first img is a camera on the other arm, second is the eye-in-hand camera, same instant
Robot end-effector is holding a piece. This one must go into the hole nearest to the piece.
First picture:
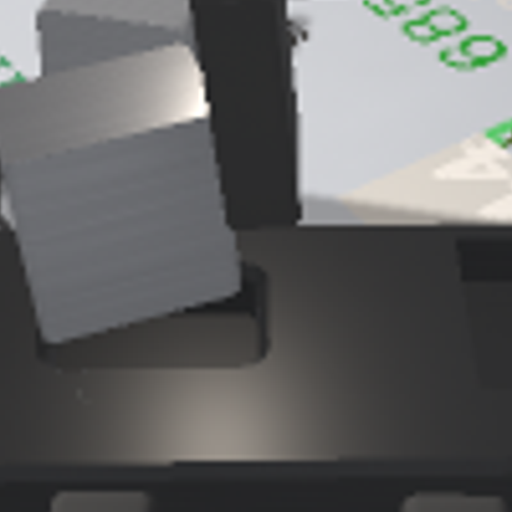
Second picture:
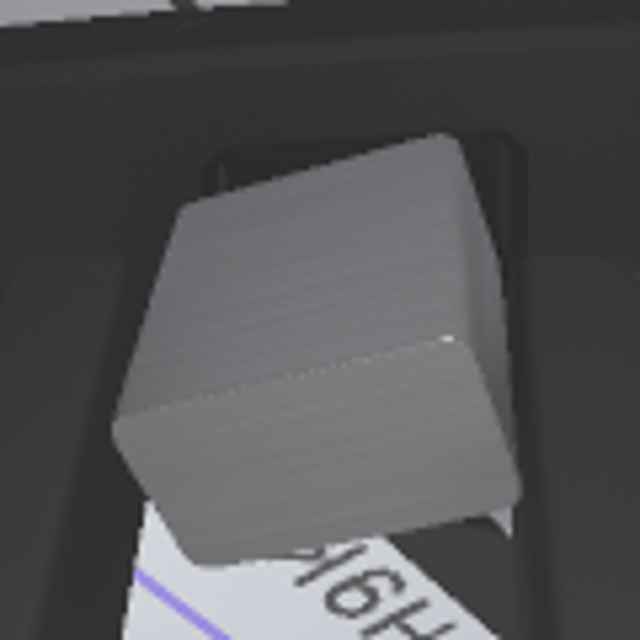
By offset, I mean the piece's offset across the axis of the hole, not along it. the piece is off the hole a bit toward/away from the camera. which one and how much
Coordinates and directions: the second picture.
toward, 2.3 mm

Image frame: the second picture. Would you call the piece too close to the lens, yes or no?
Yes

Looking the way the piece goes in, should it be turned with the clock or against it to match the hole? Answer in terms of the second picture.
With it

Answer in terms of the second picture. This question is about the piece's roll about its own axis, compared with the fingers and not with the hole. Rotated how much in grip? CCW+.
+17.2°

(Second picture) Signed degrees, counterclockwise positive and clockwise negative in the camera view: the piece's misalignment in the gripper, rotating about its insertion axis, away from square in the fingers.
17.2°

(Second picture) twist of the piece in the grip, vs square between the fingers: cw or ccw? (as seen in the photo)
ccw

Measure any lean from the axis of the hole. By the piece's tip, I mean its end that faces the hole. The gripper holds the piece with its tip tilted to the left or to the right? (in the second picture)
The tip is tilted to the right.

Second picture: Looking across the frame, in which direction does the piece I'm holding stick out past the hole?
To the left.

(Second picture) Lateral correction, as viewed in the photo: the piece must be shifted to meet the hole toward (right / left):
Right

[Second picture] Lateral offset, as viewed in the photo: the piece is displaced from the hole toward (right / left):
Left
